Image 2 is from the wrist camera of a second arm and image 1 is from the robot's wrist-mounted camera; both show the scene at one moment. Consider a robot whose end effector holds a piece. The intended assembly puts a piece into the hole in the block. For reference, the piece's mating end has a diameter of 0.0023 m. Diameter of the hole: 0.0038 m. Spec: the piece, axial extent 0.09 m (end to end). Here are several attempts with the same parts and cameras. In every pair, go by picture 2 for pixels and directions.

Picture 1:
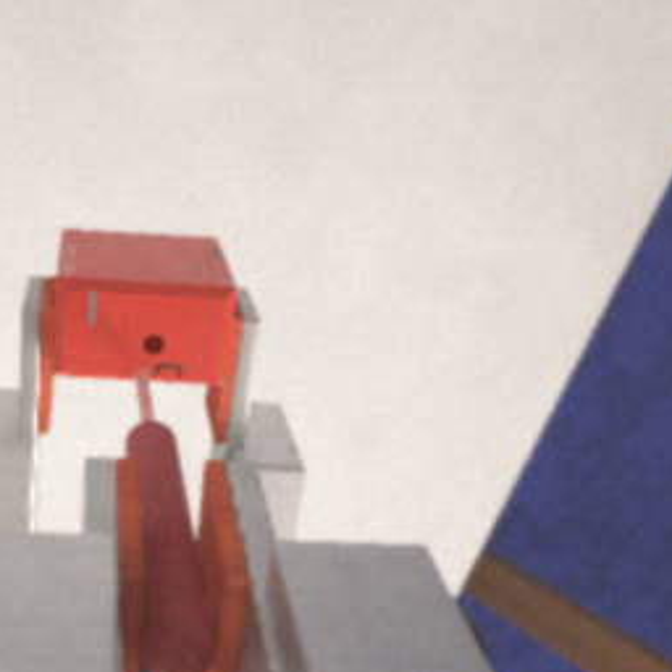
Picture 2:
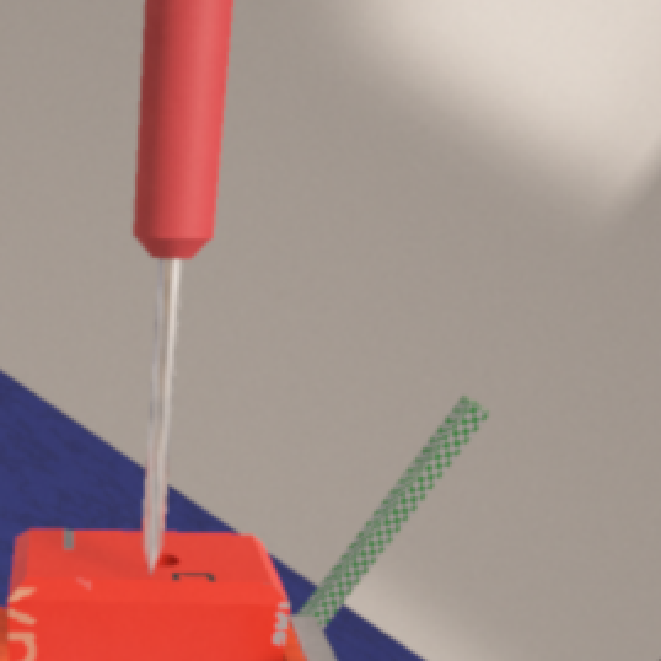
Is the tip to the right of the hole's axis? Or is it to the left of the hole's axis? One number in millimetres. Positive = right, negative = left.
-1.4

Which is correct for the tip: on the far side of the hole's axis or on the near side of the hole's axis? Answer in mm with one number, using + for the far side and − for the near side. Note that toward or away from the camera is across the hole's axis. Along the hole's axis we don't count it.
-4.8

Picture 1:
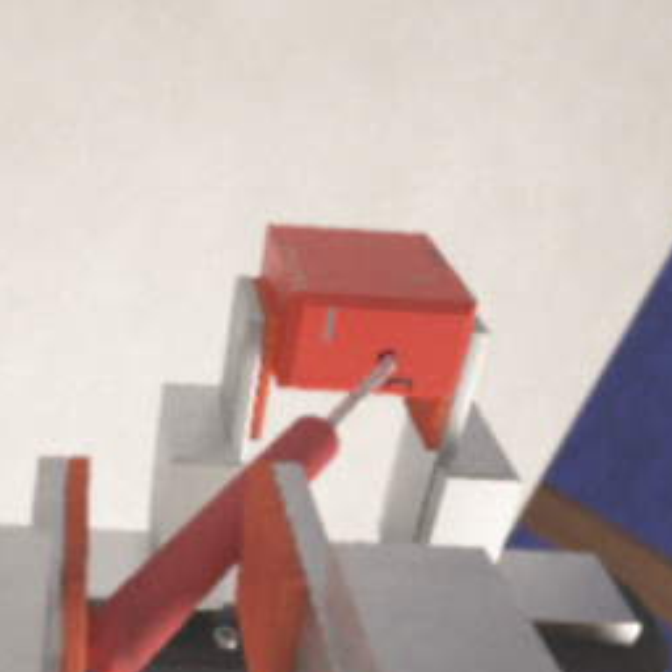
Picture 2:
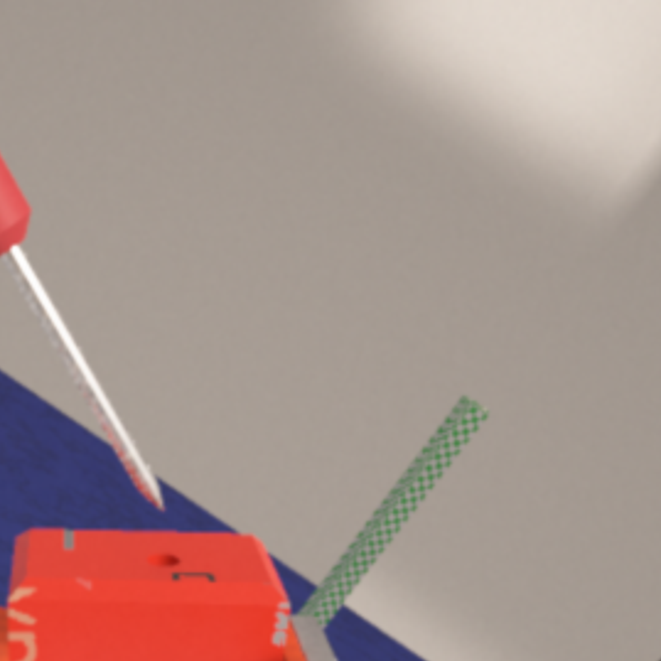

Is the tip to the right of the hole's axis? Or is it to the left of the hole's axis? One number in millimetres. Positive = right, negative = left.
-0.6

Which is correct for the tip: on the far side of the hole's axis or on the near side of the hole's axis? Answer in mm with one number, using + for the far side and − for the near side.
3.1

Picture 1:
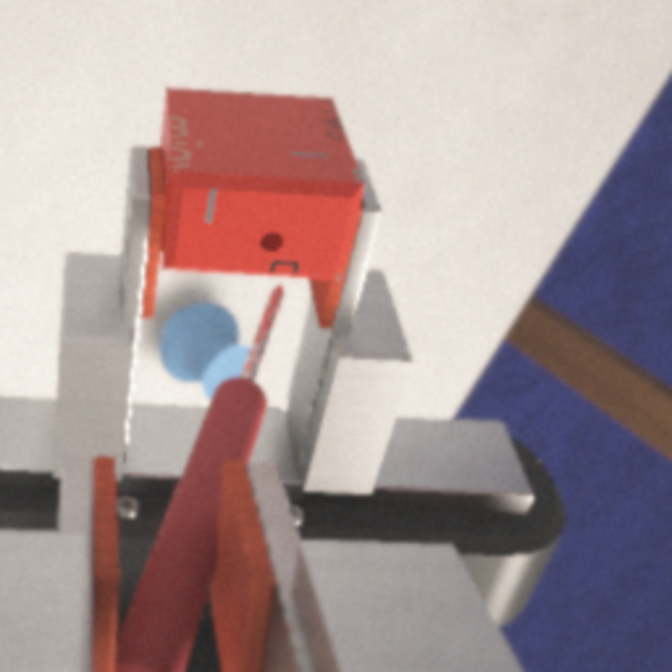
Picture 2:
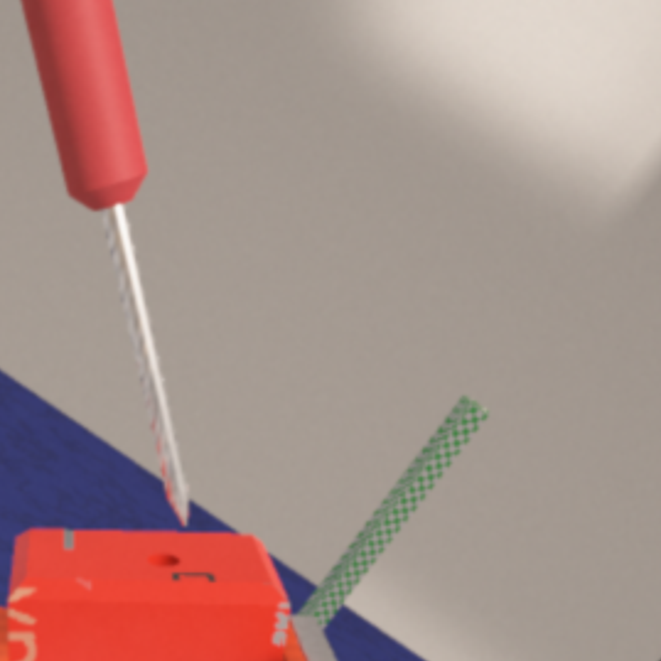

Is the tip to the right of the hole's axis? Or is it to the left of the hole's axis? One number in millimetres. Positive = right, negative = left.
2.1

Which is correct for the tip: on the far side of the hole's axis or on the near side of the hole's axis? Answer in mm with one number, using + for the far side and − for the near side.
-4.0
